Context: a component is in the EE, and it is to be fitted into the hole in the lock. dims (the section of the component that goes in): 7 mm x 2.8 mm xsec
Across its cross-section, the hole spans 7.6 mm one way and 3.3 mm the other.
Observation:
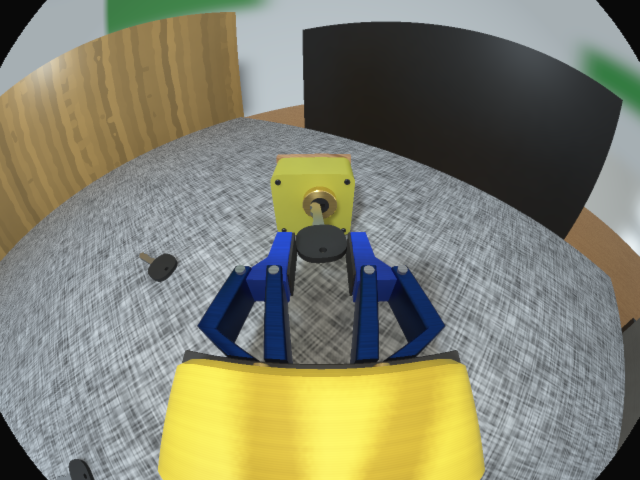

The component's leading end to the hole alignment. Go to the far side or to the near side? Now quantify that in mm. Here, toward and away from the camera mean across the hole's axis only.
far side, 2.8 mm

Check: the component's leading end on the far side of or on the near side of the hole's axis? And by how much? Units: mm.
near side, 2.8 mm

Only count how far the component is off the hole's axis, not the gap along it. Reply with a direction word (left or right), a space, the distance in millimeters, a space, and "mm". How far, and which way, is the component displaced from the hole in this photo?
left 3.7 mm

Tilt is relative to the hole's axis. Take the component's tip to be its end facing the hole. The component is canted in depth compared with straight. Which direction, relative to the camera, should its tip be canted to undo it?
Toward the camera

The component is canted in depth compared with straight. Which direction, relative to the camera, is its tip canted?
Away from the camera

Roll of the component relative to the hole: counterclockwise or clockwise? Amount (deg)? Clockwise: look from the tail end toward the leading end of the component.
Unclear from this view: probably between 13.0° clockwise and 15.0° counterclockwise. A closer look or another angle would help.
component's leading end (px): (314, 204)
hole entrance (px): (319, 205)
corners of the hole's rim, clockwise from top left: (314, 203), (325, 203), (325, 207), (314, 207)
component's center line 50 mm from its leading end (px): (323, 256)
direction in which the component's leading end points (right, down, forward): [-0.12, -0.64, 0.76]
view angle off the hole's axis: 34.3°
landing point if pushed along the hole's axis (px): (314, 202)
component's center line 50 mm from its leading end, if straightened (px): (311, 259)
